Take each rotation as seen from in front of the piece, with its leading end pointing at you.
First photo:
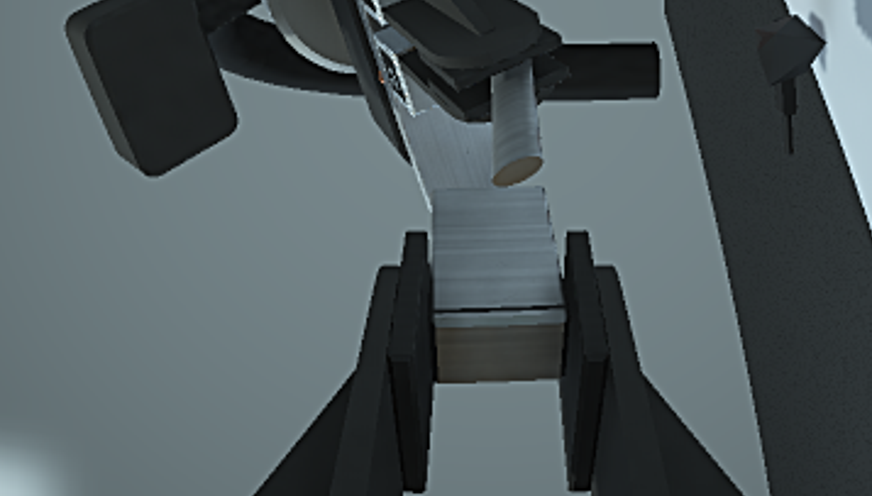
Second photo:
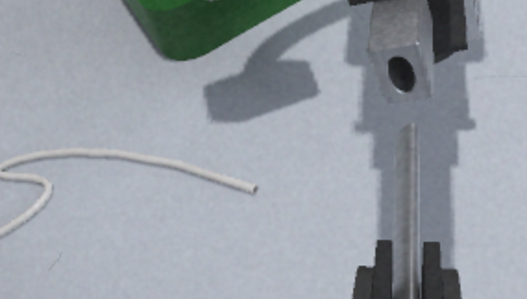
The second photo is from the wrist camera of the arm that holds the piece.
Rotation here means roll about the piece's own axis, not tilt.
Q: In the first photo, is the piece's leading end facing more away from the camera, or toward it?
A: toward
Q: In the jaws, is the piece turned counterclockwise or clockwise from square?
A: counterclockwise
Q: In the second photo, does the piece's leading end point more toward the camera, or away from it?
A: away
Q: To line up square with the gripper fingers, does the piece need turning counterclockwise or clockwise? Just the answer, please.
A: clockwise
